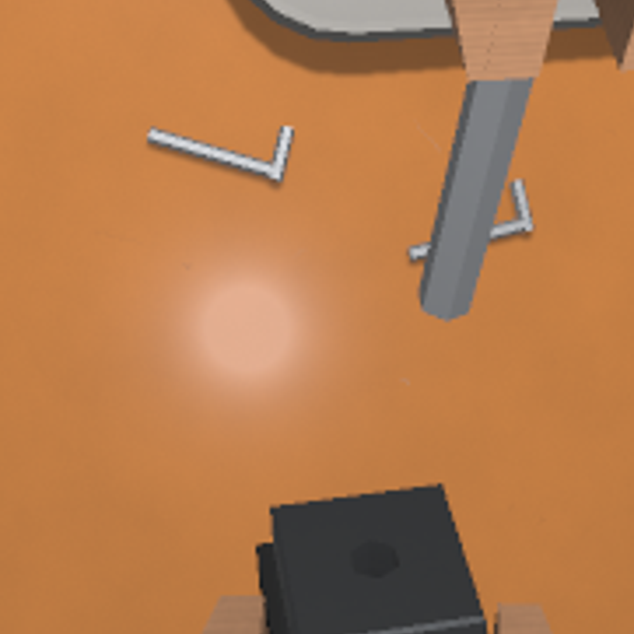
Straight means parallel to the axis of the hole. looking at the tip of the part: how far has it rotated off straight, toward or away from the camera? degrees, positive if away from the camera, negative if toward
+3°
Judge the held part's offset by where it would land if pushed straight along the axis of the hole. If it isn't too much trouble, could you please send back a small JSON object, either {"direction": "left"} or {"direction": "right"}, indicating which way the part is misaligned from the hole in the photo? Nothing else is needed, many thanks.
{"direction": "right"}
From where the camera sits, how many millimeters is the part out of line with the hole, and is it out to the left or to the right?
4.8 mm, to the right
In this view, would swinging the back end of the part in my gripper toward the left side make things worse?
No
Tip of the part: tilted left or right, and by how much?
Left by 9°
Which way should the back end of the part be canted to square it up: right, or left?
It should be canted left.
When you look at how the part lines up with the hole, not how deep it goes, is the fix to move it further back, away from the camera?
No
